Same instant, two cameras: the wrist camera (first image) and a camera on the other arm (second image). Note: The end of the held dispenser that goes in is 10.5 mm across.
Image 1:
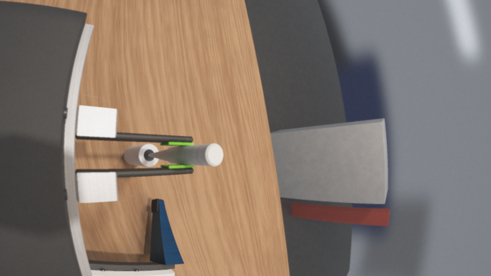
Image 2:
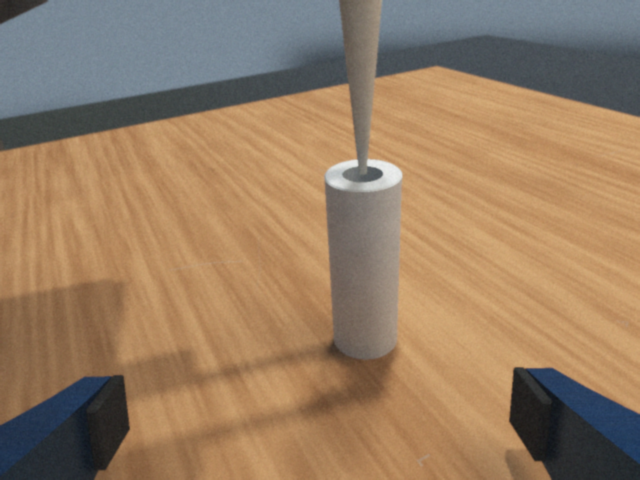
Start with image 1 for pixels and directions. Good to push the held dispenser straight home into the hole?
Yes. It's lined up and straight, so guide it straight in.
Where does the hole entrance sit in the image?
(149, 155)
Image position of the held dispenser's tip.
(149, 155)
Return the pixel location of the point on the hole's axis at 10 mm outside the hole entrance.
(153, 155)
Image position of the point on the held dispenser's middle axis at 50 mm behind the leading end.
(174, 155)
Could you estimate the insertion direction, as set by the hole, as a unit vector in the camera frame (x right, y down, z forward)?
[-0.73, 0.07, 0.68]
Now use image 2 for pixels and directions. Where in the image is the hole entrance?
(362, 173)
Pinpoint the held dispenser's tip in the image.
(362, 173)
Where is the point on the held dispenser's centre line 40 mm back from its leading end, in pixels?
(360, 10)
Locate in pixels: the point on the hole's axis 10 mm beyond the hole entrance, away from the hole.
(362, 138)
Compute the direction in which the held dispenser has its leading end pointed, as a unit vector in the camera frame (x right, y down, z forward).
[0.06, 0.85, 0.52]
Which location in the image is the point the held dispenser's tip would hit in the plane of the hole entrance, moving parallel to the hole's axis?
(362, 173)
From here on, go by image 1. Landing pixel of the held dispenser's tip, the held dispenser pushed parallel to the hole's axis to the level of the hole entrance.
(149, 155)
